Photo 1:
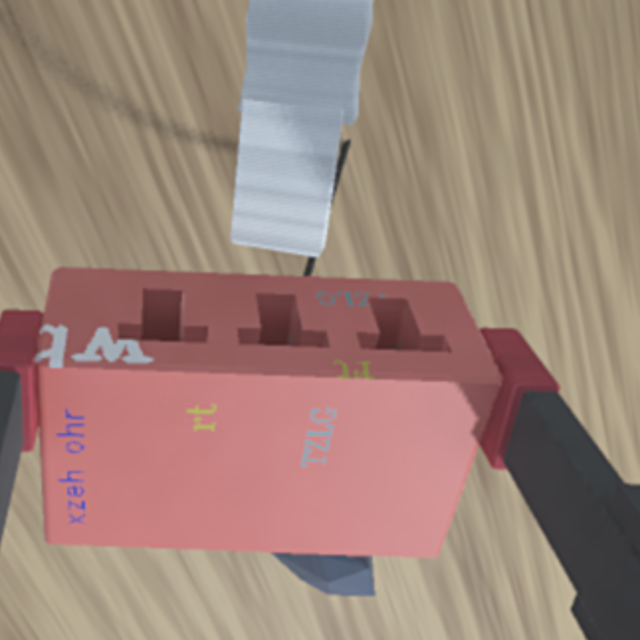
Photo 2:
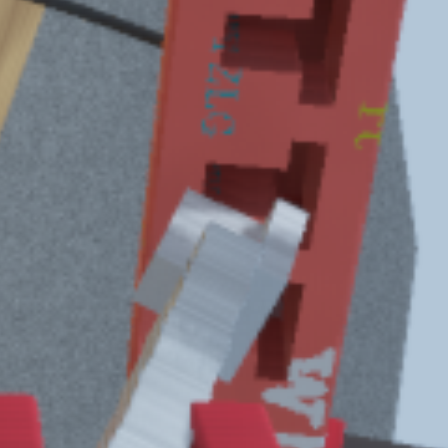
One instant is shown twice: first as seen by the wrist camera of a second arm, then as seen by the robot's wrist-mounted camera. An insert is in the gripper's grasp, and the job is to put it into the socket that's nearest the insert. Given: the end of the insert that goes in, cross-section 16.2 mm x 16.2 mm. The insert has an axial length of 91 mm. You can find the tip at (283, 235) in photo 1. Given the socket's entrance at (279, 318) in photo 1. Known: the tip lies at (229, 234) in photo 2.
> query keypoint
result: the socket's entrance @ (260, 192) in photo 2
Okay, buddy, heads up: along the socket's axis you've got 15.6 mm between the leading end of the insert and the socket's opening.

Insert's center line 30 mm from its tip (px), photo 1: (303, 69)
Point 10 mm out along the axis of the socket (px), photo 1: (286, 275)
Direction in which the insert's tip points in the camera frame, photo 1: [-0.04, 0.89, 0.45]
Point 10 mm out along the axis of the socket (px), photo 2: (262, 217)
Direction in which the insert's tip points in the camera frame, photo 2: [0.34, -0.43, 0.84]
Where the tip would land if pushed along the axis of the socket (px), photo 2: (227, 194)
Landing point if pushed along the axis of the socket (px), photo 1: (273, 304)
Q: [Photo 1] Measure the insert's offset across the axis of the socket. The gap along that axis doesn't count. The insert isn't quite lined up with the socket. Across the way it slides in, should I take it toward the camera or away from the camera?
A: toward
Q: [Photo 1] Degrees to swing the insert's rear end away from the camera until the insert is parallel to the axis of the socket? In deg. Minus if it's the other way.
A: -9.2
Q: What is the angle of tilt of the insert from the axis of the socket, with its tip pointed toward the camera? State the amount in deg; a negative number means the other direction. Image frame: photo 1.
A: 9.2
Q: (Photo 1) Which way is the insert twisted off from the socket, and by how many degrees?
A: Clockwise, 18.7°
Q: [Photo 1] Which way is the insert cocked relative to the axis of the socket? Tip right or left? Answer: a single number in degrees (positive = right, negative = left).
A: 1.6
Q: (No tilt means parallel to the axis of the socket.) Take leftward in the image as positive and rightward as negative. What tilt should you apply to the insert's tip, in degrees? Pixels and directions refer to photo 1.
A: 1.6°
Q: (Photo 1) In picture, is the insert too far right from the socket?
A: No
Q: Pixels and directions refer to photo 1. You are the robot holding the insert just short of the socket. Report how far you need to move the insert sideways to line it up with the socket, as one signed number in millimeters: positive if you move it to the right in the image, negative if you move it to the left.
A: +1.7 mm
